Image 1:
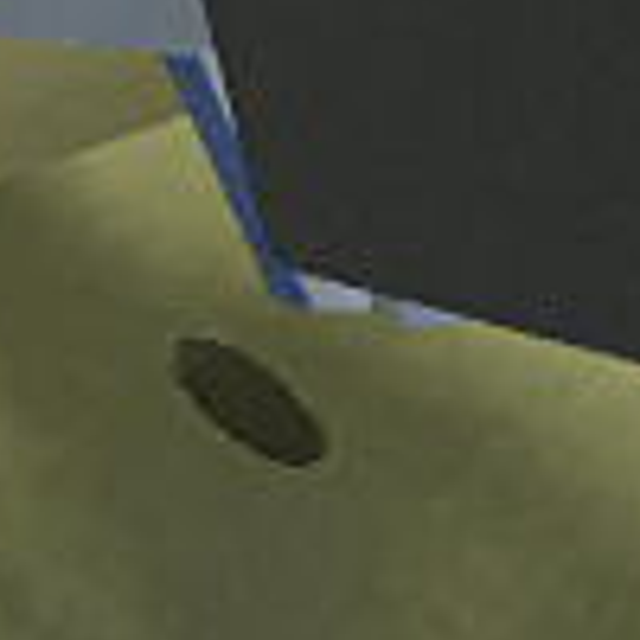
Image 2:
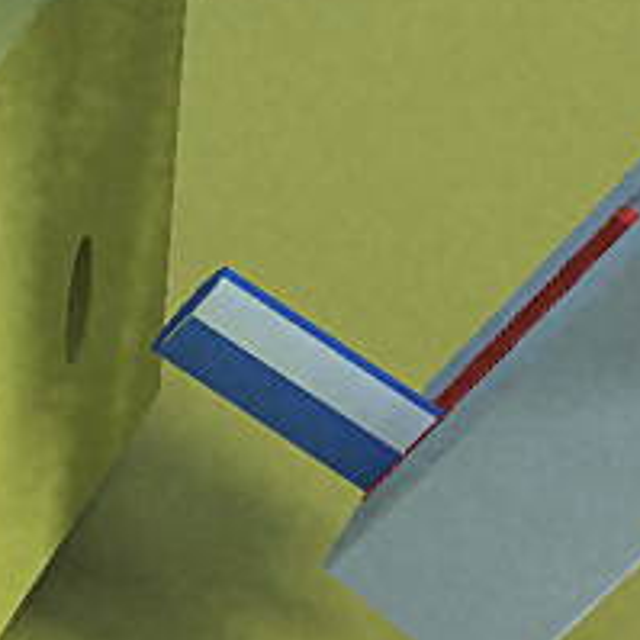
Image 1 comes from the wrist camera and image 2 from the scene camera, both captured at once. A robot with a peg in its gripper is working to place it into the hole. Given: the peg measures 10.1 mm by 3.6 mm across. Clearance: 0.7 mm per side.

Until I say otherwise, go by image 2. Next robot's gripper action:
Swing the peg's back end 17° toward the top of the picture and 28° toward the viewer, pivoting on its tip. Move the peg 1.8 mm toward the bottom of the picture and 3.6 mm away from the viewer. Then guide it straight in.

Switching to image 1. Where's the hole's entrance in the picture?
[244, 395]

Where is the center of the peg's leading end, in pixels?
[329, 292]

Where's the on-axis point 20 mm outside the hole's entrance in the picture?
[272, 91]

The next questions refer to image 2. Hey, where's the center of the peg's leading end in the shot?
[188, 308]

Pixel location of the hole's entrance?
[80, 302]

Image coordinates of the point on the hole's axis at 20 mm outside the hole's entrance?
[335, 376]

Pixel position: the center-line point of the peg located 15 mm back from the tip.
[357, 420]

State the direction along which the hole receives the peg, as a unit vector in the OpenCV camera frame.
[-0.89, -0.22, 0.39]

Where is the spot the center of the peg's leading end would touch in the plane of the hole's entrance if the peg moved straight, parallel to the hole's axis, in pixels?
[73, 275]

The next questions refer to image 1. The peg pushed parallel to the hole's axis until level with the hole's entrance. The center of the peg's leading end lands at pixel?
[314, 425]
